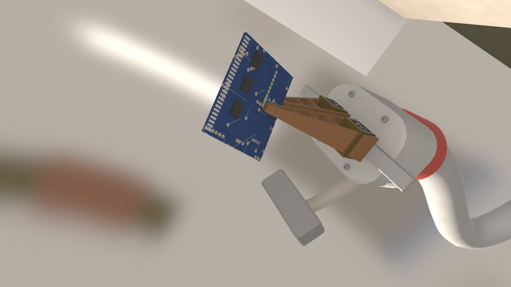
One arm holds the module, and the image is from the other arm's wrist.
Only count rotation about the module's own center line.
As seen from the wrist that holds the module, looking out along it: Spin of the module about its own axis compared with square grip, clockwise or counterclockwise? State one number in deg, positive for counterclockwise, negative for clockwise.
-30
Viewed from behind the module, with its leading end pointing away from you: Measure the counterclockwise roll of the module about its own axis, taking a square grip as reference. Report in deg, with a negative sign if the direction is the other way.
-30
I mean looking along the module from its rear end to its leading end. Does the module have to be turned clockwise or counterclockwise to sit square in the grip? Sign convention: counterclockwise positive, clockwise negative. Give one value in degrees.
30
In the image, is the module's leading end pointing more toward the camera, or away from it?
toward
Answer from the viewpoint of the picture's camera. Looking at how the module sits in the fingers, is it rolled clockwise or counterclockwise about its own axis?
counterclockwise
